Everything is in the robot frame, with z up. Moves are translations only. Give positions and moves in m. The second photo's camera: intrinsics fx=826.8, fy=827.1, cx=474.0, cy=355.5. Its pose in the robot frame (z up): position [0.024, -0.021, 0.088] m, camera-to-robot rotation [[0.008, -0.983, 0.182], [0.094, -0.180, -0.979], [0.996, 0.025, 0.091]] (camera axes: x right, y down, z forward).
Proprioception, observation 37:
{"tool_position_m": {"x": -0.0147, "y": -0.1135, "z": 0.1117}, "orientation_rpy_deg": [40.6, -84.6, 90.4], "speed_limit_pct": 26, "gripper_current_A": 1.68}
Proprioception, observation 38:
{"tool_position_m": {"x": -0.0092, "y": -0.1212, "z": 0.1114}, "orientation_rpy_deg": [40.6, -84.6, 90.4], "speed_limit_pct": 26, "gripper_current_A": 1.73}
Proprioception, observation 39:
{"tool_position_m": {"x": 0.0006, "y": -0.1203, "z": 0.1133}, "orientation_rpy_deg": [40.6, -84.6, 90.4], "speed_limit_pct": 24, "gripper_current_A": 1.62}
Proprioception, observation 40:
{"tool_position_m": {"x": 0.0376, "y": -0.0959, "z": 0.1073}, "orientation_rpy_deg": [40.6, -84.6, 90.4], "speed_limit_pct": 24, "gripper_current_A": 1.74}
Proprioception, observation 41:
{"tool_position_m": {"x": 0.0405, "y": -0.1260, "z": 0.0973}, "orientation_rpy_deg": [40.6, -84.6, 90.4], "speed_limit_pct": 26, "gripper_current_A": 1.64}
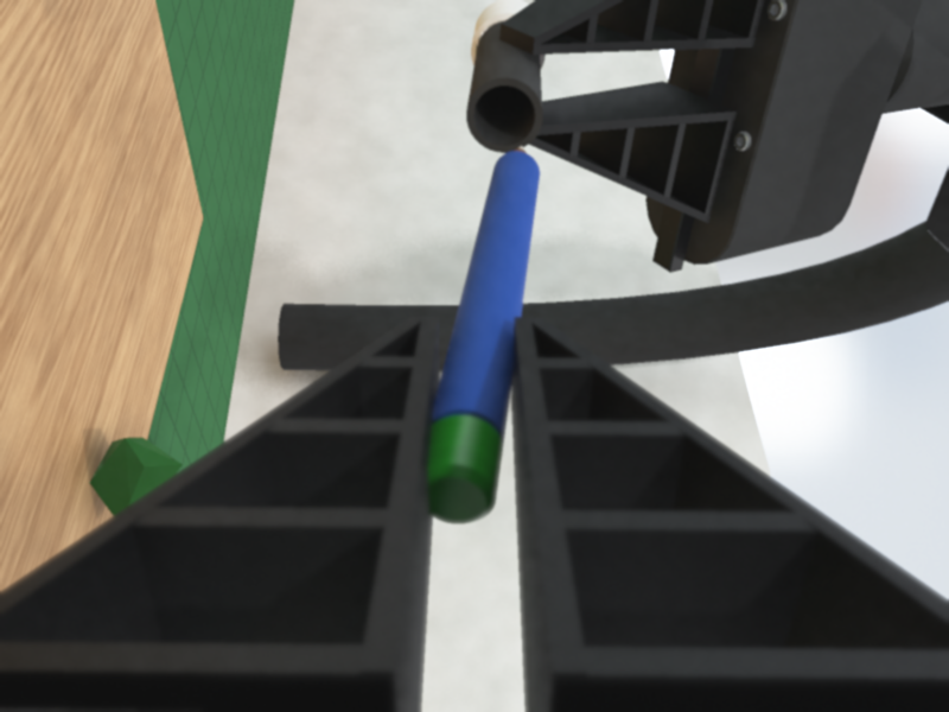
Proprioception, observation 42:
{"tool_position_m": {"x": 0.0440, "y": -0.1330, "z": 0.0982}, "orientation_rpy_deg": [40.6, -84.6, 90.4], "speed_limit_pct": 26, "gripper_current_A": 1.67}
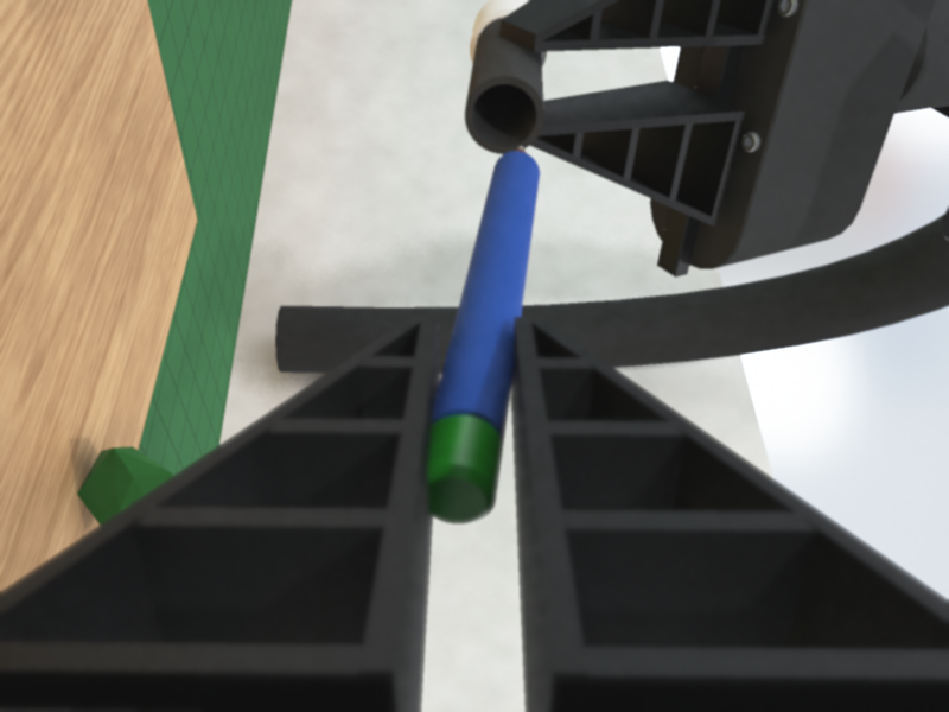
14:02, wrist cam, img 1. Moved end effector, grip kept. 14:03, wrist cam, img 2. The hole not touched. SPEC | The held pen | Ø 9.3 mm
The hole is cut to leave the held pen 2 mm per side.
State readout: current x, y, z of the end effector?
{"x": 0.0440, "y": -0.1330, "z": 0.0982}
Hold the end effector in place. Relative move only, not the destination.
{"x": 0.0000, "y": 0.0000, "z": 0.0000}
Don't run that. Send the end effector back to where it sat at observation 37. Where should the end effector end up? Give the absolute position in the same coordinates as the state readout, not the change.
{"x": -0.0147, "y": -0.1135, "z": 0.1117}
